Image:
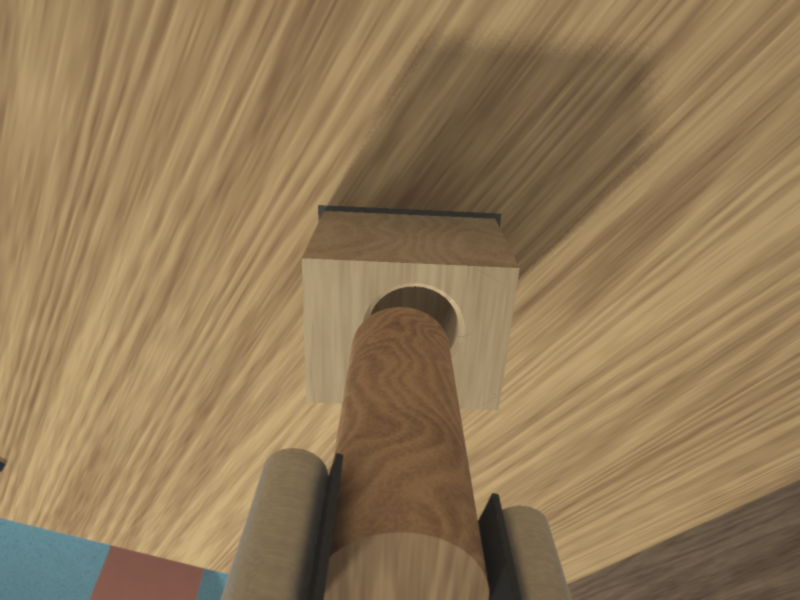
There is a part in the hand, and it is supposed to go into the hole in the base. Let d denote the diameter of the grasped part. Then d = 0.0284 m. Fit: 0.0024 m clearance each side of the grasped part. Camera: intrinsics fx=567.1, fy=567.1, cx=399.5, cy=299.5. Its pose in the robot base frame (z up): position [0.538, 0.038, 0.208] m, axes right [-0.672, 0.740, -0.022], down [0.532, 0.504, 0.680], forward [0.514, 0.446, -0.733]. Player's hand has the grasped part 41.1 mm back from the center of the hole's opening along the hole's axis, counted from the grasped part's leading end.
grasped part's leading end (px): (400, 351)
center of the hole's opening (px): (413, 330)
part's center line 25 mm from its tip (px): (400, 401)
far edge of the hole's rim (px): (413, 369)
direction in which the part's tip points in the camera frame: [0.00, -0.42, 0.91]
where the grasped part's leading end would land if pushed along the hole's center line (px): (401, 292)
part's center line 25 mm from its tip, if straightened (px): (399, 402)
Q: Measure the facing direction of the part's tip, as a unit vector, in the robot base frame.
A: [0.25, 0.20, -0.95]
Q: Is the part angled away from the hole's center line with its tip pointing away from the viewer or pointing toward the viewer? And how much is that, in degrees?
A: 0°
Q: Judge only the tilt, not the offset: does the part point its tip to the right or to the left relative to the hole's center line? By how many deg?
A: 0°
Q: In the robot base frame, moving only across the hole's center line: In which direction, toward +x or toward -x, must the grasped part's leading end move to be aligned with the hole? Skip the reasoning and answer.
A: +x
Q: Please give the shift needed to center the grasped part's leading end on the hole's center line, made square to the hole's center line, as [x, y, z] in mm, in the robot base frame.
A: [7.4, 12.9, 4.5]
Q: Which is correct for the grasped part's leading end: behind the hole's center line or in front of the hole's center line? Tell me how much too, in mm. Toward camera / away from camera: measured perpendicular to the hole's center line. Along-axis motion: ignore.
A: 14.9 mm in front
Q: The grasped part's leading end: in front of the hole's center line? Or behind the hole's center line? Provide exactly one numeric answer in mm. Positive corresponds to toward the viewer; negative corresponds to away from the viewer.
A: +14.9
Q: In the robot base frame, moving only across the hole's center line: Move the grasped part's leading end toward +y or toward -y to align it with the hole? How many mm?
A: 12.9 mm +y
